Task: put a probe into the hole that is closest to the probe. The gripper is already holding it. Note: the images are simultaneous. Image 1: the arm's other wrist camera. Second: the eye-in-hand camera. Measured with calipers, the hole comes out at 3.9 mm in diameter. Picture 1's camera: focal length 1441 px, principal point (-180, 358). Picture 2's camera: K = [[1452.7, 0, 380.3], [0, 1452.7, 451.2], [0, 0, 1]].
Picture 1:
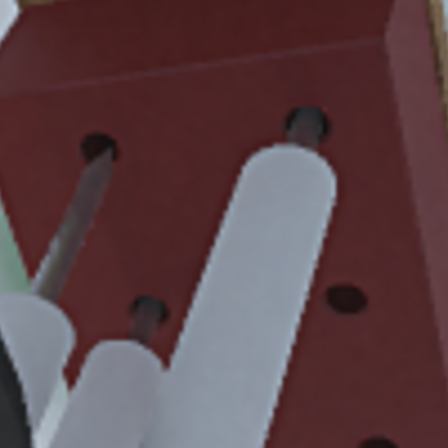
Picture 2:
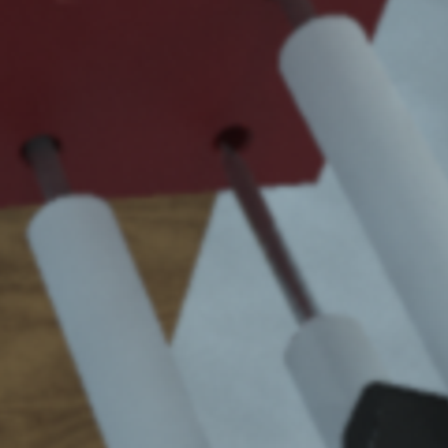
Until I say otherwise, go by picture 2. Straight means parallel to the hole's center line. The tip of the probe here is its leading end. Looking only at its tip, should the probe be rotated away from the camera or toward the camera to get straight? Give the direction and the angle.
Toward the camera, 2°
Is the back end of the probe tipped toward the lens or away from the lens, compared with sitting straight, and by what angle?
Toward the lens, 2°
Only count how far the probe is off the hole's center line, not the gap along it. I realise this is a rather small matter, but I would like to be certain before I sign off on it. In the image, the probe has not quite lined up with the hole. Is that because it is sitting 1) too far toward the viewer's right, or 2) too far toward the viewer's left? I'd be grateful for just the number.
2
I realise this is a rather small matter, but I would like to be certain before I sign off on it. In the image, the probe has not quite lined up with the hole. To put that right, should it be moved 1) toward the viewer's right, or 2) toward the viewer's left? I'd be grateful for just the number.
1
